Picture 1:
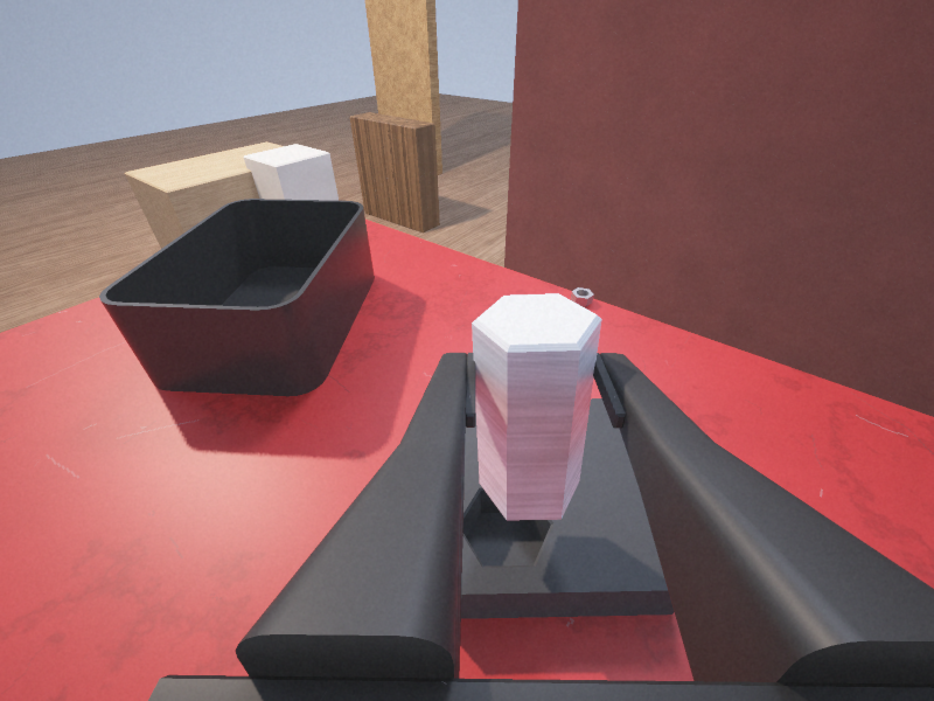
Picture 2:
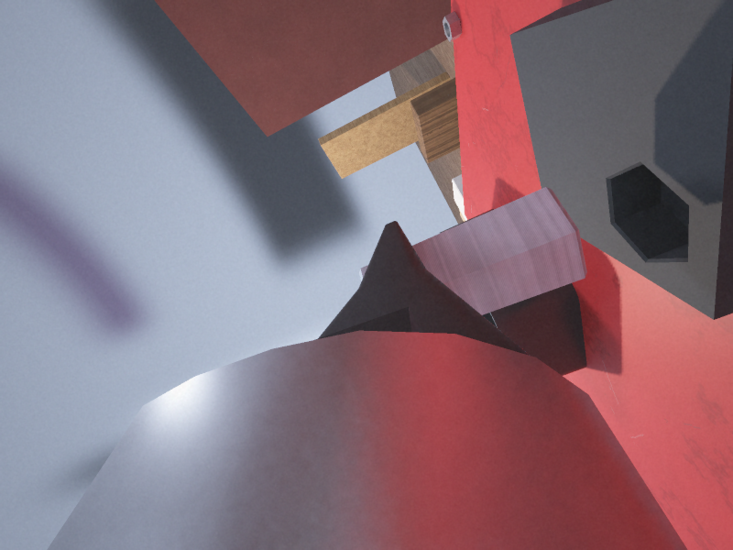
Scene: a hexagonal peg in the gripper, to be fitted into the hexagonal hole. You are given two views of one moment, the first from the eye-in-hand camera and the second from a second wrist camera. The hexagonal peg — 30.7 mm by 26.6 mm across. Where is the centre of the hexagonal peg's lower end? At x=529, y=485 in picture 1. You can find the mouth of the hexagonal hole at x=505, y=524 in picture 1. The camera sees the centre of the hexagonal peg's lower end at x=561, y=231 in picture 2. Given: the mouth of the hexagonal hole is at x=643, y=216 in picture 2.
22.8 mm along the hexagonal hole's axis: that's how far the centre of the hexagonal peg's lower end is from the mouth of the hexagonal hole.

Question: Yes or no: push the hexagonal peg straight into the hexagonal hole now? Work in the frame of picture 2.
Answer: No. Swing the hexagonal peg's tail end 6° towards the camera, pivoting on its leading end. Move the hexagonal peg 5.1 mm down in the image and 3.7 mm away from the camera. Then guide it straight in.
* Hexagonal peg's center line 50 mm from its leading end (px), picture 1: x=535, y=348
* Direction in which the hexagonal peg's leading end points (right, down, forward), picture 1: [0.04, 0.84, 0.54]
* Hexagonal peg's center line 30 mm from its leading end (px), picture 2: x=461, y=271
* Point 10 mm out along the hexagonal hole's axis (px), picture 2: x=608, y=230
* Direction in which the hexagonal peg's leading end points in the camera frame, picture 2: [0.89, -0.38, -0.26]
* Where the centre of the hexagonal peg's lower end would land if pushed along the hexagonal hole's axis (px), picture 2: x=642, y=196
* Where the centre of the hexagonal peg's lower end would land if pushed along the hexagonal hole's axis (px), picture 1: x=523, y=524
